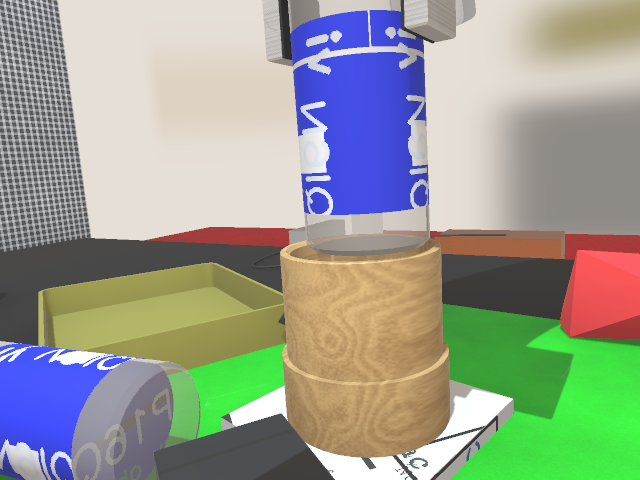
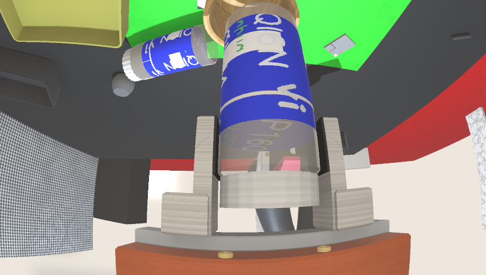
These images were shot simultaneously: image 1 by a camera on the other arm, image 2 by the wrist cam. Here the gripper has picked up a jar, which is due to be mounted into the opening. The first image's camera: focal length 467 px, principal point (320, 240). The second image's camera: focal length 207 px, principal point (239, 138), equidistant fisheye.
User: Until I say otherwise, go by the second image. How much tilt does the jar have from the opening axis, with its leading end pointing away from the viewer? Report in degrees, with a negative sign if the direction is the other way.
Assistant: 0
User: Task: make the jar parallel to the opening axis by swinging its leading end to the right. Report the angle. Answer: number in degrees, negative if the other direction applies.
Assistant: 0
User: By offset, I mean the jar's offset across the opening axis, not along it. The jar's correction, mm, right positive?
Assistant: -5.3 mm
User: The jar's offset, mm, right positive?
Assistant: 5.3 mm
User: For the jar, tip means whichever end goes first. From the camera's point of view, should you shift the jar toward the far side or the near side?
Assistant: The near side
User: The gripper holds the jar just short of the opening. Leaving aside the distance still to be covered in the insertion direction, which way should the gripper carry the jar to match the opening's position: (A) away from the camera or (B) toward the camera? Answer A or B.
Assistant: B
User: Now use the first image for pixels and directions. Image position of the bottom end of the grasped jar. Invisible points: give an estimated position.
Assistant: (367, 244)
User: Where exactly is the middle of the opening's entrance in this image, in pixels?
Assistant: (359, 245)
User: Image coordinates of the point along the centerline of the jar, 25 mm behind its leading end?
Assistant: (363, 172)
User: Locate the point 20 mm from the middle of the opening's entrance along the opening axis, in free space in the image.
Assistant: (356, 190)
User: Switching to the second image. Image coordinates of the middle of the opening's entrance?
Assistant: (251, 21)
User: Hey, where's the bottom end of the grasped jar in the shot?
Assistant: (261, 28)
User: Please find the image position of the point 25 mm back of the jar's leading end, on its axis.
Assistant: (263, 58)
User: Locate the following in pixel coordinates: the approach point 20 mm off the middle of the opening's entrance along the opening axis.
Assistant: (252, 44)
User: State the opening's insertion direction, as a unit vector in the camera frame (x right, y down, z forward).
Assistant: [0.00, -0.95, 0.32]
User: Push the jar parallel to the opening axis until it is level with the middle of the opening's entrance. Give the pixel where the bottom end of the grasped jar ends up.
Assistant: (260, 26)
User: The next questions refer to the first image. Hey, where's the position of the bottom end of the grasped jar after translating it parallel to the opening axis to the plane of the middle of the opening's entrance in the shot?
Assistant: (368, 248)
